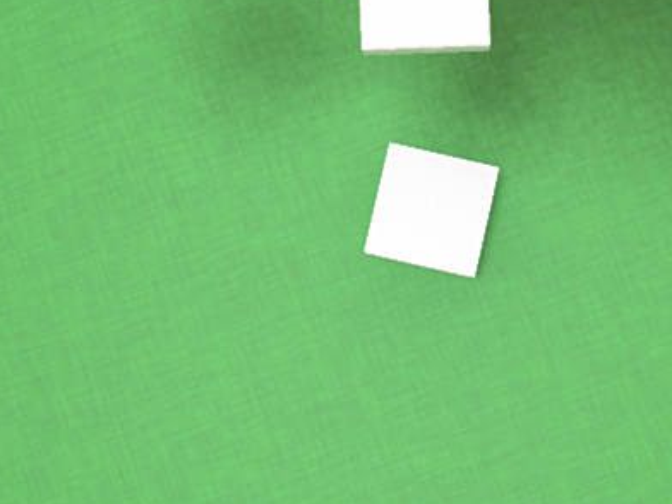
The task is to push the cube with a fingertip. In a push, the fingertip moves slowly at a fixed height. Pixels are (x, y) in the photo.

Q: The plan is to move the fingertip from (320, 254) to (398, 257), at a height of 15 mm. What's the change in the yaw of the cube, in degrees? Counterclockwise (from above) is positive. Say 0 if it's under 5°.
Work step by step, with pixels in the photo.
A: In the photo, it goes mostly right.
The center of mass is at (432, 213).
The push's line passes below the center of mass.
Pushing right, below the center of mass, turns it counterclockwise.
Answer: 16
